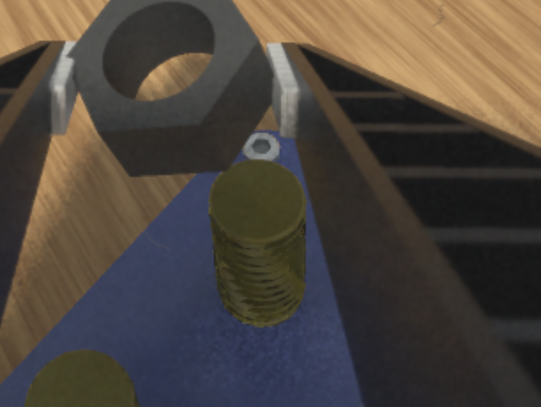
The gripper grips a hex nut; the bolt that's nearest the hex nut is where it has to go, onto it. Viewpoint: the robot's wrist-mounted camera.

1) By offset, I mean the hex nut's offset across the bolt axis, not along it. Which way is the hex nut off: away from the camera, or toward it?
away
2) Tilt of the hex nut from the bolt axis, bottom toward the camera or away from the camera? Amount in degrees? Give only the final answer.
5° away
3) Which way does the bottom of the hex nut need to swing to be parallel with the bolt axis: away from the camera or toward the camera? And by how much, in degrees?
5° toward
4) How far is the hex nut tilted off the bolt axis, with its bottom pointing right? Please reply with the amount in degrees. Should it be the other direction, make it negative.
13
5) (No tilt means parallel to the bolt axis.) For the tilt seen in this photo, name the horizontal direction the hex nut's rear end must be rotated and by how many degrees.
Right, 13°
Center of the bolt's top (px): (256,197)
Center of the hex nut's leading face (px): (186,99)
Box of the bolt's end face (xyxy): [208, 157, 305, 241]
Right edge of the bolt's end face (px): (305,194)
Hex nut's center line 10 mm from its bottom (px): (158,50)
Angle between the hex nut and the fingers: 54°
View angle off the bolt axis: 33°
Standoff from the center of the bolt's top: 13.1 mm
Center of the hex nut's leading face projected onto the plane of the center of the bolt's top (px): (194,165)
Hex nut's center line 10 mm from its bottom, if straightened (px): (179,40)
